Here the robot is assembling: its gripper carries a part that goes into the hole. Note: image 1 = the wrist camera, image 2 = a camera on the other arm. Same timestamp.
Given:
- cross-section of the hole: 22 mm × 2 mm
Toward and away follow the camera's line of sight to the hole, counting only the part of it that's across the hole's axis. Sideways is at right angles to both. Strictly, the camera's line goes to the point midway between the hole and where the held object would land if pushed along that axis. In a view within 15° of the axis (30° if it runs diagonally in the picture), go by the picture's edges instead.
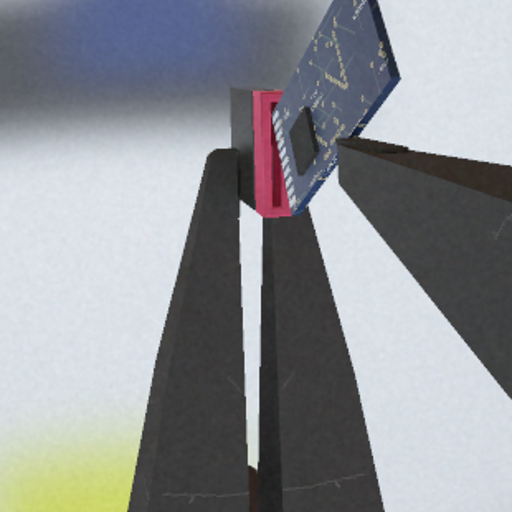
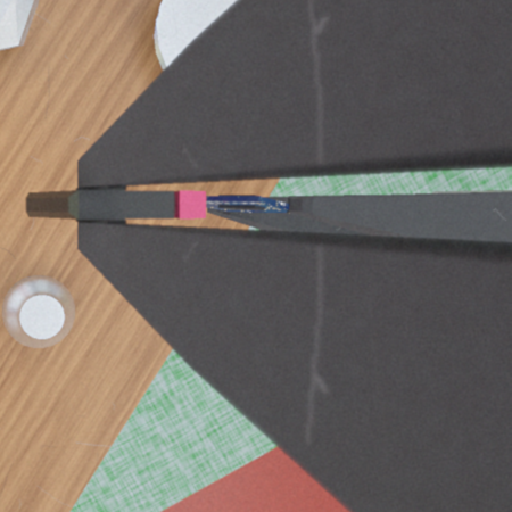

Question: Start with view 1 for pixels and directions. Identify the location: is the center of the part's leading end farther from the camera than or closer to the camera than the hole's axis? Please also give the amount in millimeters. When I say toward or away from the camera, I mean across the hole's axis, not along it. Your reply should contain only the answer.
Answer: 1.2 mm closer
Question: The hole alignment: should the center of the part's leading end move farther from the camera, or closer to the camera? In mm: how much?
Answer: 1.2 mm farther
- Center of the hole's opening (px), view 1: (276, 154)
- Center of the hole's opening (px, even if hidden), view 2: (170, 204)
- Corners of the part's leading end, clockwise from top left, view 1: (271, 114), (278, 114), (299, 215), (291, 216)
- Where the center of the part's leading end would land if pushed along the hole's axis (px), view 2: (171, 198)
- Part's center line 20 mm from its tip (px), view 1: (316, 113)
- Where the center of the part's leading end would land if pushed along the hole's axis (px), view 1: (269, 156)
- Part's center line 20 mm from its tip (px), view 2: (236, 203)
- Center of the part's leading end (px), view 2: (212, 198)
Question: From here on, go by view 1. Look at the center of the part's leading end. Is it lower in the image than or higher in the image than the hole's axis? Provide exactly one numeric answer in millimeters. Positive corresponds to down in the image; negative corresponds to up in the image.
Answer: +1.0
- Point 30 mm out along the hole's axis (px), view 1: (321, 174)
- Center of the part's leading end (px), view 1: (284, 163)
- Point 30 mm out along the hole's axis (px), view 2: (269, 204)
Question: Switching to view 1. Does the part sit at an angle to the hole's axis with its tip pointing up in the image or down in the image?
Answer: Down
